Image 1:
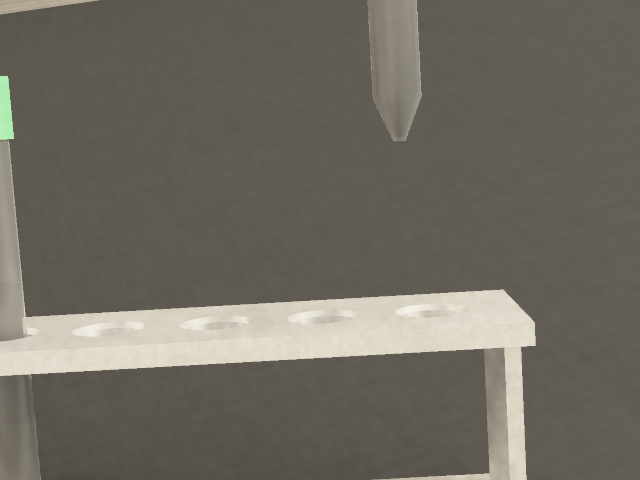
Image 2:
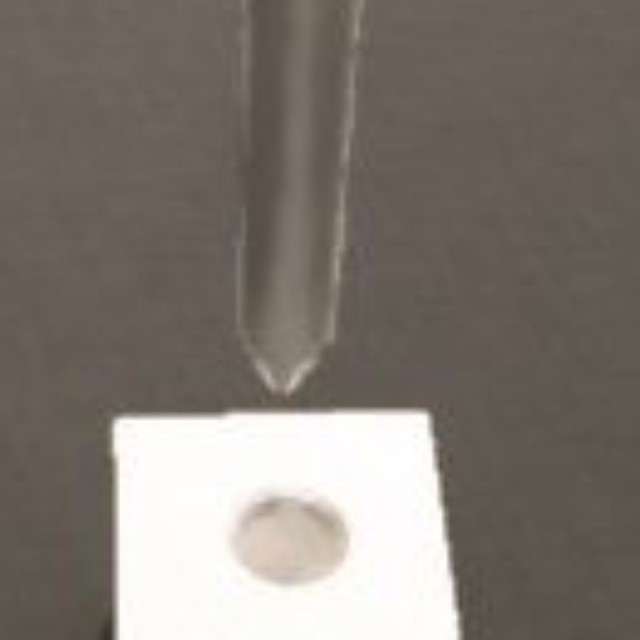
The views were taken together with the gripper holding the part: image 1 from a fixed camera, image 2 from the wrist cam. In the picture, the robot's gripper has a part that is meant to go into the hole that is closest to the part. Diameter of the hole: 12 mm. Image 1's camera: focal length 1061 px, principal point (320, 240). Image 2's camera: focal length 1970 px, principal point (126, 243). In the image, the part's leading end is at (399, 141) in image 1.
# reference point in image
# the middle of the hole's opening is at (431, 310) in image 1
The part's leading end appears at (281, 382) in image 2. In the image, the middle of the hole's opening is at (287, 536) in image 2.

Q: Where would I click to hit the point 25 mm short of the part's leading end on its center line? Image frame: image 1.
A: (392, 8)

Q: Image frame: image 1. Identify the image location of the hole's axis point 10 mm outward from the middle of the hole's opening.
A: (429, 258)

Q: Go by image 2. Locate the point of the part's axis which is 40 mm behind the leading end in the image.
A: (297, 76)

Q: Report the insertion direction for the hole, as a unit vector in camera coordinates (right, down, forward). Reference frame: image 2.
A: [0.03, 0.68, 0.74]

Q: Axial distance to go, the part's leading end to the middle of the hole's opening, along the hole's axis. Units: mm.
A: 32.7 mm

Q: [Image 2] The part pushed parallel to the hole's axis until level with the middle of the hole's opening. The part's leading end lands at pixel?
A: (272, 570)

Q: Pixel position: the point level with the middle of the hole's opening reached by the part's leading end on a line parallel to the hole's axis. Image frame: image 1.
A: (408, 309)

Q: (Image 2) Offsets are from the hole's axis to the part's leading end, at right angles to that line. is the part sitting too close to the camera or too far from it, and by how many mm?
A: too close to the camera, 4.6 mm

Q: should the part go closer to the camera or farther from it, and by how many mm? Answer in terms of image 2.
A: farther from the camera, 4.6 mm

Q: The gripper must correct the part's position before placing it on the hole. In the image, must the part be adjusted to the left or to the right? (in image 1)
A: To the right

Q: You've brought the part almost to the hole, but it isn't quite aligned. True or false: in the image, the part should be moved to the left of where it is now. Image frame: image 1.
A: False

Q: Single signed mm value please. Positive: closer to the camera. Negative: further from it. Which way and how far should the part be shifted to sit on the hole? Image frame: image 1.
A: 1.7

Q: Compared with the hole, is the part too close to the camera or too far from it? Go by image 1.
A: Too far
